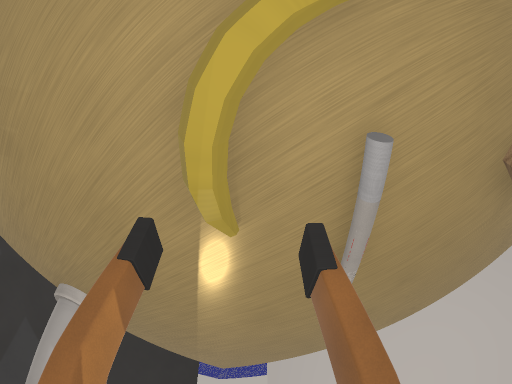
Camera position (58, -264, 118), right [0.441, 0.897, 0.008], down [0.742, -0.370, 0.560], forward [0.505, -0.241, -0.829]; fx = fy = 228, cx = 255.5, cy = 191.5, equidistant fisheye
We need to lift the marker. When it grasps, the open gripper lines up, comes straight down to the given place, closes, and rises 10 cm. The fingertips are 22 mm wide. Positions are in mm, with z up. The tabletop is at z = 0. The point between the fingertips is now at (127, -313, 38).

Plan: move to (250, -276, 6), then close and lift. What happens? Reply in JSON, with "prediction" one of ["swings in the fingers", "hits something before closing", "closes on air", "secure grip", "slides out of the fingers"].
{"prediction": "secure grip"}
